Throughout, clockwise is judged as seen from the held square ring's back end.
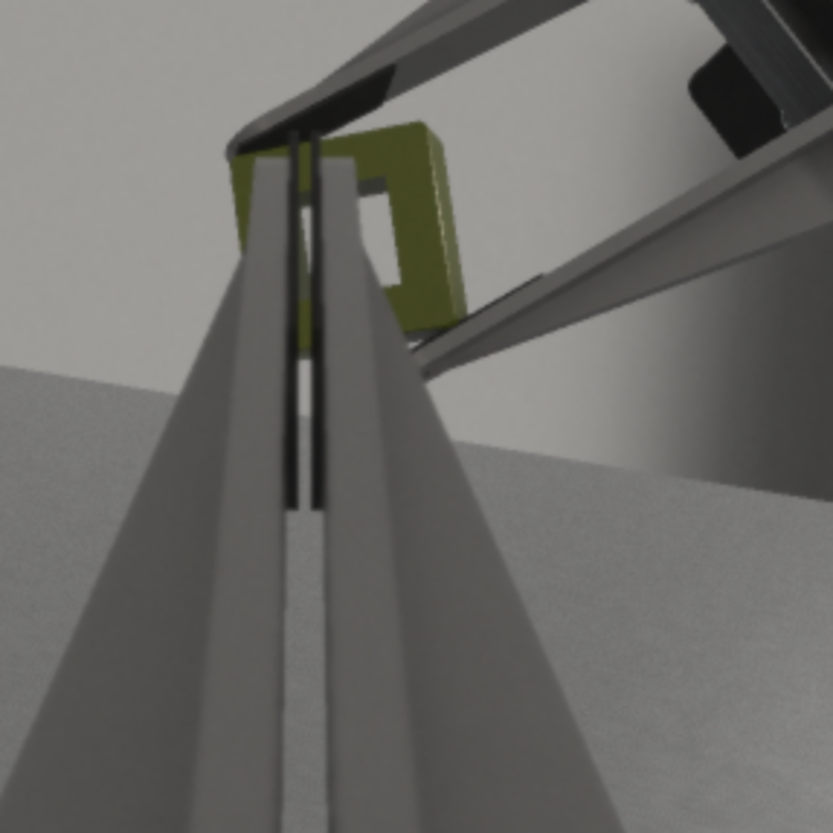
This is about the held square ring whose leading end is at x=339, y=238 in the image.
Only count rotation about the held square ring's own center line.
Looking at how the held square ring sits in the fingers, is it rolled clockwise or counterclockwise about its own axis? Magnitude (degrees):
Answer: 26 deg counterclockwise

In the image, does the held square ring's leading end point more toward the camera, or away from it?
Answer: Toward
